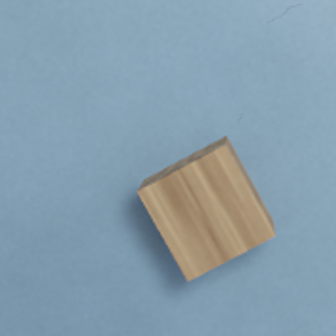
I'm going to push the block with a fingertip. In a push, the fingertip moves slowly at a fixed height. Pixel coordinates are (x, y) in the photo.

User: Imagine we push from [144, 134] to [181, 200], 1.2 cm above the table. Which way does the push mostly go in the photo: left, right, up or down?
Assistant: down

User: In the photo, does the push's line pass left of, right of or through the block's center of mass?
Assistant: Left of it

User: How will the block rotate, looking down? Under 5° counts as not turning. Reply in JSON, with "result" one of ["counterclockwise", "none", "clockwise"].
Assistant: {"result": "counterclockwise"}
